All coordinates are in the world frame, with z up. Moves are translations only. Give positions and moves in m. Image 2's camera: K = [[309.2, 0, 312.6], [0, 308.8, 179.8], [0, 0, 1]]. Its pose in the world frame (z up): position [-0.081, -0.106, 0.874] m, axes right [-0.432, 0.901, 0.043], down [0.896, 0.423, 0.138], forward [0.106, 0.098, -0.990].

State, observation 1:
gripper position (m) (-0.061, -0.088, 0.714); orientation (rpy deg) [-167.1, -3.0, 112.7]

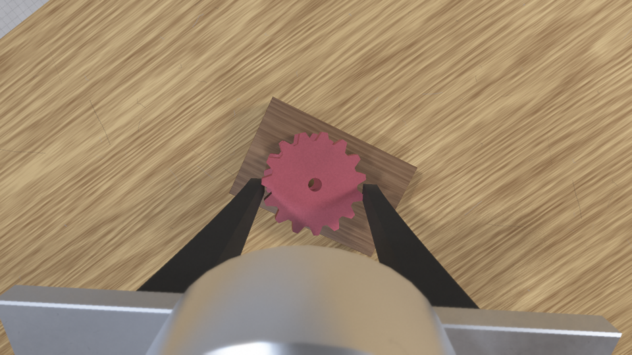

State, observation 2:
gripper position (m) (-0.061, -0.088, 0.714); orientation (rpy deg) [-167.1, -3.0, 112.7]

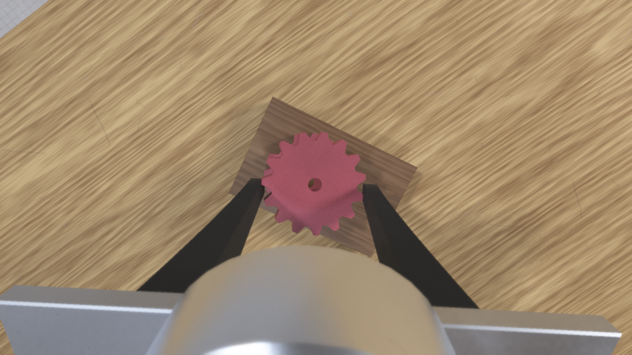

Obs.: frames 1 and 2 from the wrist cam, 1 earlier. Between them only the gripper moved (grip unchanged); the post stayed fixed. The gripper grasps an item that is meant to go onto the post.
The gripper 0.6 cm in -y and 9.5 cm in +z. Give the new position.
(-0.061, -0.094, 0.809)
